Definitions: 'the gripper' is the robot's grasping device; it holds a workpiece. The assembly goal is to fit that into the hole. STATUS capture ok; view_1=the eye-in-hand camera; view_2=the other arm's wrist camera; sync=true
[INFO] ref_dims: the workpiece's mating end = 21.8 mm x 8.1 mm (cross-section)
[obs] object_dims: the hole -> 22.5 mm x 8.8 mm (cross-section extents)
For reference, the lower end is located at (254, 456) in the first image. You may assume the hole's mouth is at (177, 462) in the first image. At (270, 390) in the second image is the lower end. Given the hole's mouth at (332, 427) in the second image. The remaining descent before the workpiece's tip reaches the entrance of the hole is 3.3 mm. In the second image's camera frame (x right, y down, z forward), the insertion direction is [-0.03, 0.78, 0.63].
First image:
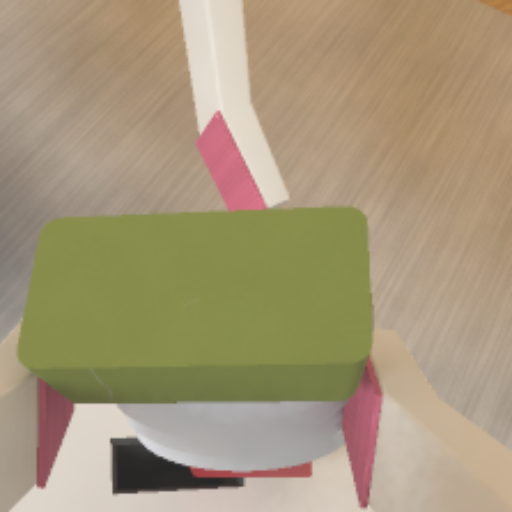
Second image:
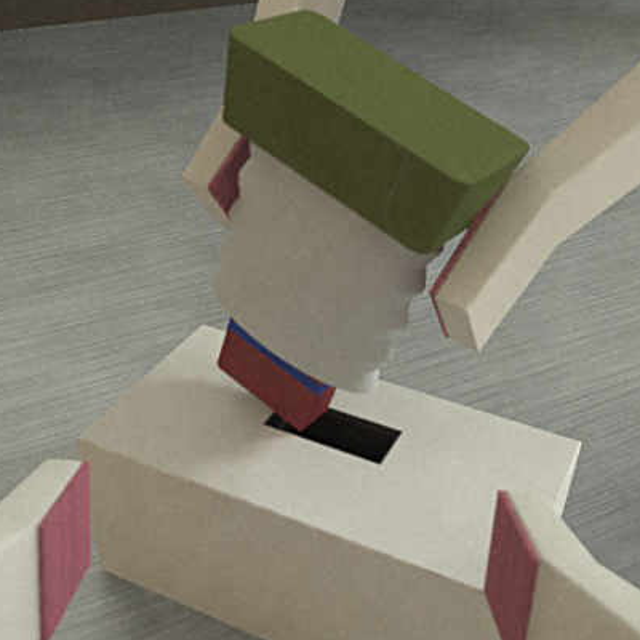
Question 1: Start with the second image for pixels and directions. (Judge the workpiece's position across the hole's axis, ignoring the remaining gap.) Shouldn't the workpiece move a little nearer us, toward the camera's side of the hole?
Yes
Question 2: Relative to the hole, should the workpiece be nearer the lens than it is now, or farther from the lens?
Nearer
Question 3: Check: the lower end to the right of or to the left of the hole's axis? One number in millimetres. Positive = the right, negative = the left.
-12.1
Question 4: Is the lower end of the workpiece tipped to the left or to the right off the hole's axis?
Left
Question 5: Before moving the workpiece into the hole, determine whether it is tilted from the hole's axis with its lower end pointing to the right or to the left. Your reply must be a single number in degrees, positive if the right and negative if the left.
-15
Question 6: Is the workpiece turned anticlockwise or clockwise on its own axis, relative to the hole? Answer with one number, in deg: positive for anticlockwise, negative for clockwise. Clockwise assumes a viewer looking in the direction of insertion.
-9
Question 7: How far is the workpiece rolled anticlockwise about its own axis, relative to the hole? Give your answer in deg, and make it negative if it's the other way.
-9
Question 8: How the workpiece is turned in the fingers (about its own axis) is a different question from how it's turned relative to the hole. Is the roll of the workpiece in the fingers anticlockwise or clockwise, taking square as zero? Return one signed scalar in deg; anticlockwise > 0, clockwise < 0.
0
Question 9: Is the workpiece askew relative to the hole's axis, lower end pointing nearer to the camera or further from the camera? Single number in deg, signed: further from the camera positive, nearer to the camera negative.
7
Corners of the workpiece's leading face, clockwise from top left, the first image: (201, 437), (309, 436), (309, 476), (198, 476)
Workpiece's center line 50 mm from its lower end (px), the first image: (212, 334)
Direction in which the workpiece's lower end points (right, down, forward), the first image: [0.13, 0.53, 0.84]
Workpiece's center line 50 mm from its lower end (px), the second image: (351, 169)
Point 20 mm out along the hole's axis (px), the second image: (336, 341)
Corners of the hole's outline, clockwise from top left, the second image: (291, 398), (396, 432), (377, 460), (269, 423)
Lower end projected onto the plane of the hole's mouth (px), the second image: (270, 403)
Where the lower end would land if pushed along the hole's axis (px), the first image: (251, 463)
